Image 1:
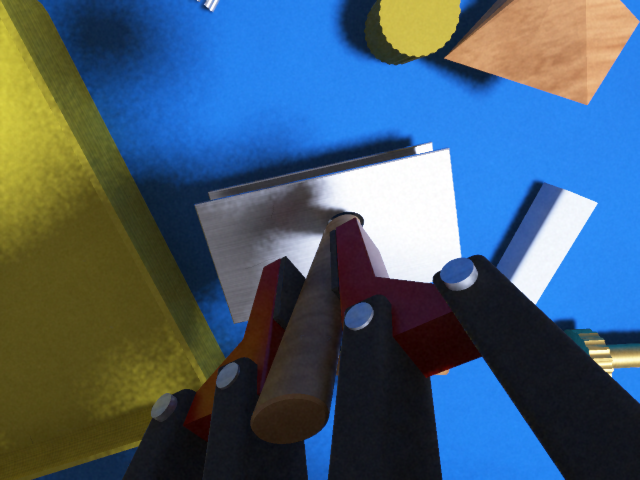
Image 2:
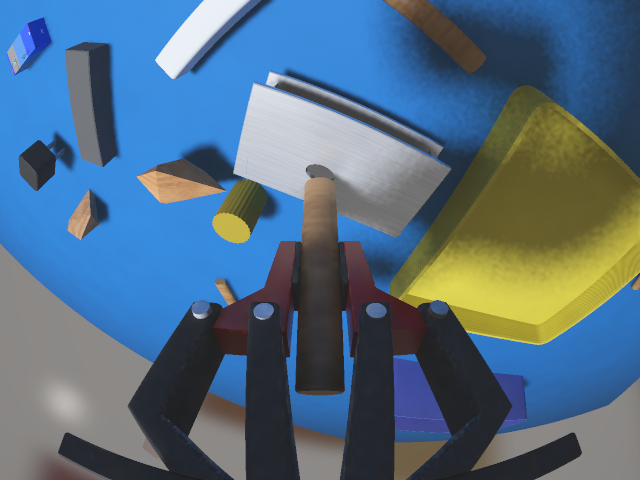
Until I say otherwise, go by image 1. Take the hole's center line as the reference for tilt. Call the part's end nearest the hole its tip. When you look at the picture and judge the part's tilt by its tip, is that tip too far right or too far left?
The tip is too far right.

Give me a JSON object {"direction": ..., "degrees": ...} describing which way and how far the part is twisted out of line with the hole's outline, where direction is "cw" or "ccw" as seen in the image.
{"direction": "ccw", "degrees": 19.9}

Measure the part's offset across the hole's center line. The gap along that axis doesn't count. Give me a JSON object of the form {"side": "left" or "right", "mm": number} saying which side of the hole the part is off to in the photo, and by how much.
{"side": "left", "mm": 1.3}

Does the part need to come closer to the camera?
No.

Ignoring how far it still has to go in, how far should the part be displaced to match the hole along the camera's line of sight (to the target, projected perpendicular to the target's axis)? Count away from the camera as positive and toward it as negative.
+1.0 mm

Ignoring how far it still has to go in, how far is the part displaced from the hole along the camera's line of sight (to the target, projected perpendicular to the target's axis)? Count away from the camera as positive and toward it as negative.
-1.0 mm
